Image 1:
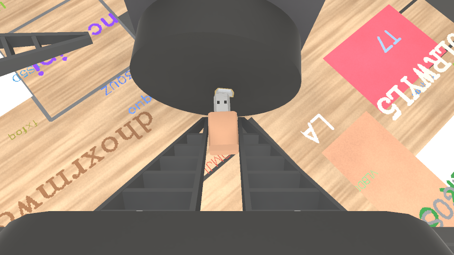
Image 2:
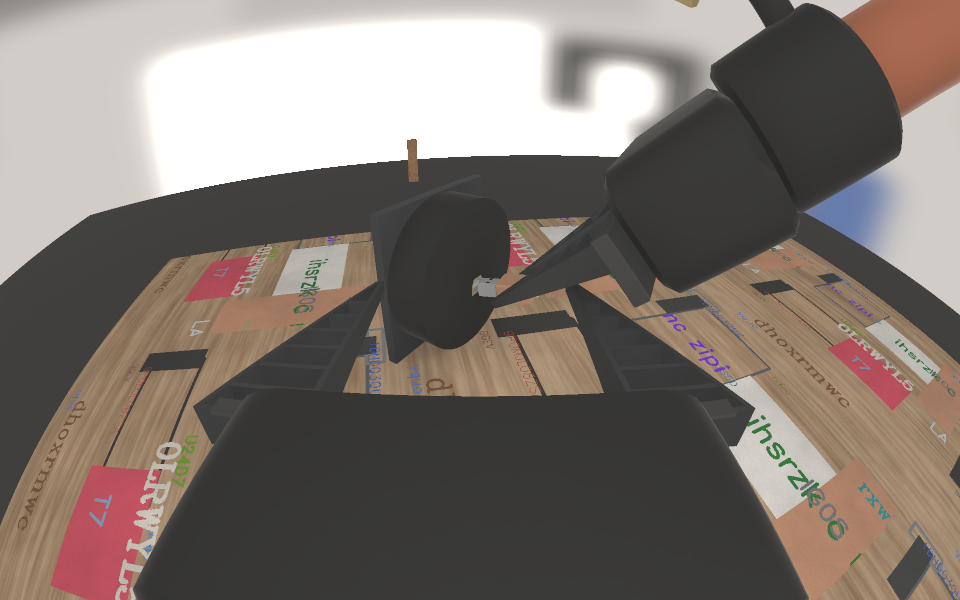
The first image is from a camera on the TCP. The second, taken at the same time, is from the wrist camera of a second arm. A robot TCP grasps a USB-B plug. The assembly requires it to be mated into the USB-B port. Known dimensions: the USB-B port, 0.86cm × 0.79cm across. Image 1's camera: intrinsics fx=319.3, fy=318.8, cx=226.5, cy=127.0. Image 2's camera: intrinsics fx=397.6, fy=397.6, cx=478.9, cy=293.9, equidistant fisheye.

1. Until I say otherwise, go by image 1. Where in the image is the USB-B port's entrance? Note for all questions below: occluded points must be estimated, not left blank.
x=224, y=92
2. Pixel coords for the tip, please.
x=221, y=97
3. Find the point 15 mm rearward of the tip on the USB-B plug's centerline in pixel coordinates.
x=222, y=122
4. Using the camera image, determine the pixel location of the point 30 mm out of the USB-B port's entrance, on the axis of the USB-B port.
x=219, y=148
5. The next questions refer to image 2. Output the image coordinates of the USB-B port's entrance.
x=477, y=284
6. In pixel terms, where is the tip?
x=480, y=286
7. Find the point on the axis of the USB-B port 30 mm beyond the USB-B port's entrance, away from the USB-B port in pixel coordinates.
x=526, y=301
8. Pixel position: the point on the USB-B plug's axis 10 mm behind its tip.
x=497, y=287
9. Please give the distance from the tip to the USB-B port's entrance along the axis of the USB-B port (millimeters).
3.2
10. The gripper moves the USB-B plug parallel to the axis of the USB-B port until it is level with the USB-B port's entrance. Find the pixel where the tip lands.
x=476, y=284
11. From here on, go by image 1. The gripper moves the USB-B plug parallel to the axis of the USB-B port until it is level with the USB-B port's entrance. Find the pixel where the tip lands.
x=222, y=91
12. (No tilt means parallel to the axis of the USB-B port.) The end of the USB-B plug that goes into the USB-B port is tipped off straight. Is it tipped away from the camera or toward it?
away
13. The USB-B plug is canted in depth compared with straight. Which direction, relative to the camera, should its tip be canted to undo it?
Toward the camera
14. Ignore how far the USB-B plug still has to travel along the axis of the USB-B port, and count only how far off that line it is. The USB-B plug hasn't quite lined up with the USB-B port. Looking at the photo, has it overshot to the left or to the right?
It has overshot to the left.
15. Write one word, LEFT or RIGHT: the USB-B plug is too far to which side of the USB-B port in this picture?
LEFT
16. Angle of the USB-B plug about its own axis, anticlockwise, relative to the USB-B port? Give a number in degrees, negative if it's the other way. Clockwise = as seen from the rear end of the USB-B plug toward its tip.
4
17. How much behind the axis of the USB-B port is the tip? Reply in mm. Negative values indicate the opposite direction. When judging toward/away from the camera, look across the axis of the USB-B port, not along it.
-0.7
